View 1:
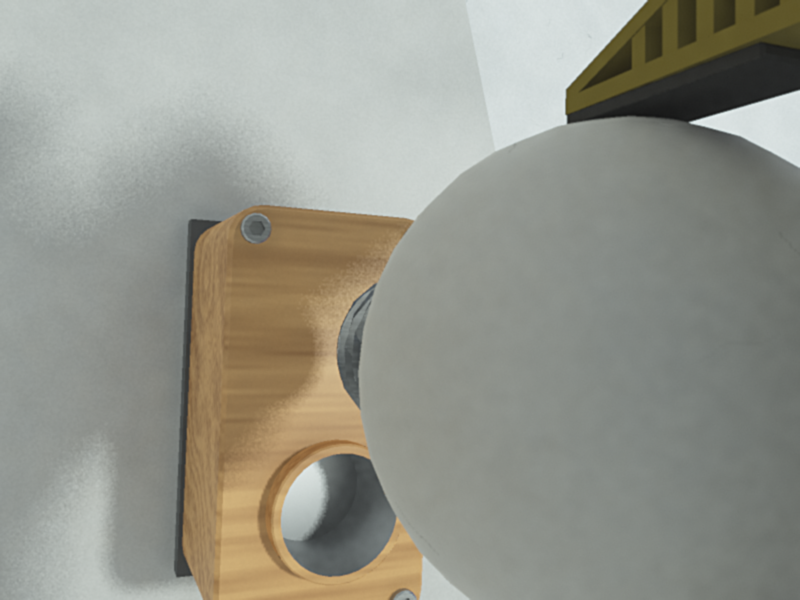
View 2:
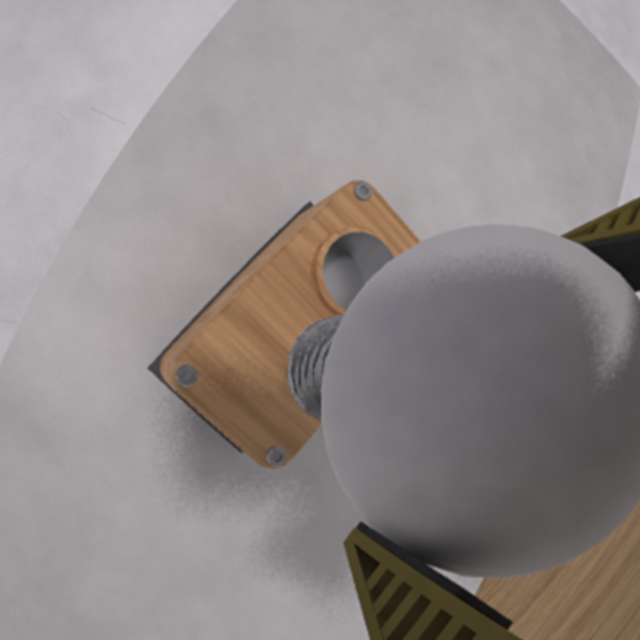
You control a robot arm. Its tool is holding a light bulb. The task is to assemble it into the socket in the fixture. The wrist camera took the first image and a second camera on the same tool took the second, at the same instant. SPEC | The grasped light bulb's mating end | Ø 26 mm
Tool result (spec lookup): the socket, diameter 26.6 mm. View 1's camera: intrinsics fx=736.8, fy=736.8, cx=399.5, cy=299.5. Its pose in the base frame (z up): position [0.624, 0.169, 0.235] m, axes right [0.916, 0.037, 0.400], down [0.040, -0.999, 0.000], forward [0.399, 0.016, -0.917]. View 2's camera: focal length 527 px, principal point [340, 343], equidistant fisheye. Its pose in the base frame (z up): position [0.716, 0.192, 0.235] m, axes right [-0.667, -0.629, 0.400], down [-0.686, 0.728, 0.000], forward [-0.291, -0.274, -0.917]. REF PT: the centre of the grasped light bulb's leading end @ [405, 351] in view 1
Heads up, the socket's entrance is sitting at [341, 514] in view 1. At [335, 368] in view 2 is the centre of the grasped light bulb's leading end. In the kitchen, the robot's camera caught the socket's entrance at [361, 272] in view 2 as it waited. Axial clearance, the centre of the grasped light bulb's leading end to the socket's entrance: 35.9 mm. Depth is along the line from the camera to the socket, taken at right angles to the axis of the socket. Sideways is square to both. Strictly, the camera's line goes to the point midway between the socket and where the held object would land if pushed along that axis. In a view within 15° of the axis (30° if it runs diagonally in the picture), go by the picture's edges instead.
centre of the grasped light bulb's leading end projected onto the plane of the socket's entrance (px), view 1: [337, 340]
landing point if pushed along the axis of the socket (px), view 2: [289, 363]
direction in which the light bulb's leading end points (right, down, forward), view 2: [-0.42, -0.04, 0.91]

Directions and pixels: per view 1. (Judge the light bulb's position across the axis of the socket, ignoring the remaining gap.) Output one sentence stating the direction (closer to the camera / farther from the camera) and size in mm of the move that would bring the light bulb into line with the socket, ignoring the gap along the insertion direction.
Move it 18.4 mm farther from the camera.

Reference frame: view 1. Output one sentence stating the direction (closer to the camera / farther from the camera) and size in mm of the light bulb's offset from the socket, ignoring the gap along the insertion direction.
The light bulb is 18.4 mm closer to the camera.

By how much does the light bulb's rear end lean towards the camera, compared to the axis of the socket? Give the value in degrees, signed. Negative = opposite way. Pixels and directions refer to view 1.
3

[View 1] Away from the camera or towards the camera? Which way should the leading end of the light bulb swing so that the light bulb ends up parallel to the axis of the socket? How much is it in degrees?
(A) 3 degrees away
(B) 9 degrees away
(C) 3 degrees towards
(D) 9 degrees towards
C
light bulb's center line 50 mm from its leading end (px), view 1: [574, 373]
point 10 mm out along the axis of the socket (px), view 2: [375, 268]
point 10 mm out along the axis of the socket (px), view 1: [357, 527]

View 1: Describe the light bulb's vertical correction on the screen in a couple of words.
Move it down

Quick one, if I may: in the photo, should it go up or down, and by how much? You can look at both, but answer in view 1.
Down, 32.9 mm
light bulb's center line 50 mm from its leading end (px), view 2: [467, 395]
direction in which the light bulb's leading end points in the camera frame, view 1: [-0.36, 0.02, 0.93]
